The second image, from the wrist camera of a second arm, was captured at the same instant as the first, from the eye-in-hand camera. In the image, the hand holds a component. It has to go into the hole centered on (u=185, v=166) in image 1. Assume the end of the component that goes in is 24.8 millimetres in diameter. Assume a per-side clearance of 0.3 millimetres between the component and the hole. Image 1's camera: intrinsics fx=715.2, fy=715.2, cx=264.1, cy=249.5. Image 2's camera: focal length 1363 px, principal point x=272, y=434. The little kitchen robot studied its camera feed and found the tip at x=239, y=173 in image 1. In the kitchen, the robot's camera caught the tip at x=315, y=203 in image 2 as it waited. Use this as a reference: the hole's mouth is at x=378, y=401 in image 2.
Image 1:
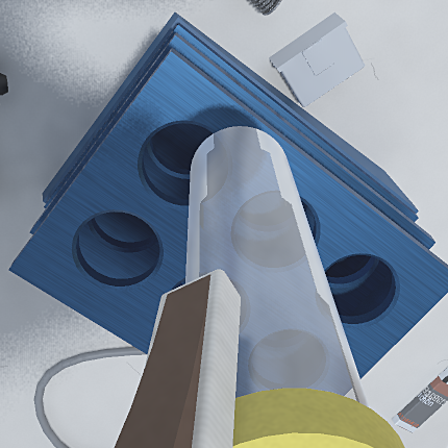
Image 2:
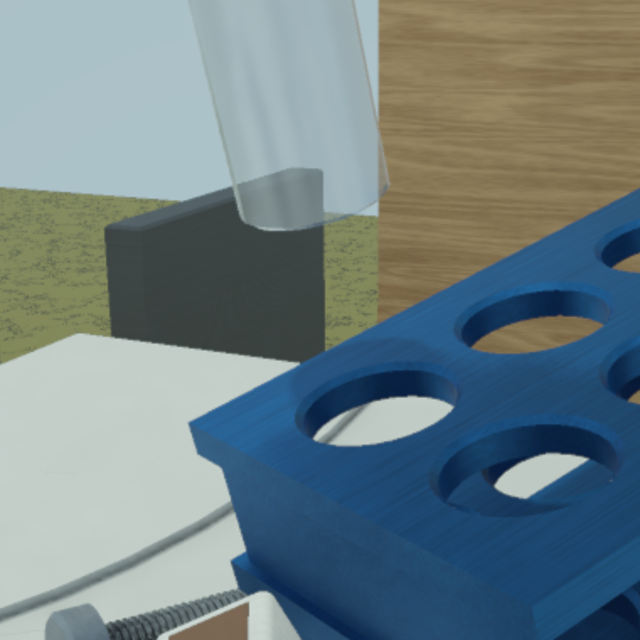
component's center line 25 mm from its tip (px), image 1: x=245, y=211
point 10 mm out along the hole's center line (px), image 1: x=184, y=178
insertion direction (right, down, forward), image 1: [-0.07, -0.42, 0.90]
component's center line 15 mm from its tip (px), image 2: x=295, y=114
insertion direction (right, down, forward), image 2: [0.24, 0.86, 0.46]
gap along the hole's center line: 29.2 mm
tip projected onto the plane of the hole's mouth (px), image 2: x=353, y=362
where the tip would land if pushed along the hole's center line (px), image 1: x=235, y=139

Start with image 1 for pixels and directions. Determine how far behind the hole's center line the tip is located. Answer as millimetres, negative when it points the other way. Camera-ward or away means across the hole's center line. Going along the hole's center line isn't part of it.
-8.1

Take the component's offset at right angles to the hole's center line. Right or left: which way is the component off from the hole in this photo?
It's off to the right.

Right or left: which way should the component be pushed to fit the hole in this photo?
It should be pushed to the left.

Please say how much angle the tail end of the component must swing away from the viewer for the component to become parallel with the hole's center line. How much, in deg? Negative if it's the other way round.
-1

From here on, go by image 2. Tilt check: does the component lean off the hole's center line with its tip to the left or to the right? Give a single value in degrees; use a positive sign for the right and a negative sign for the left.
-1

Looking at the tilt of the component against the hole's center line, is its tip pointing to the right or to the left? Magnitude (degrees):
left, 1°
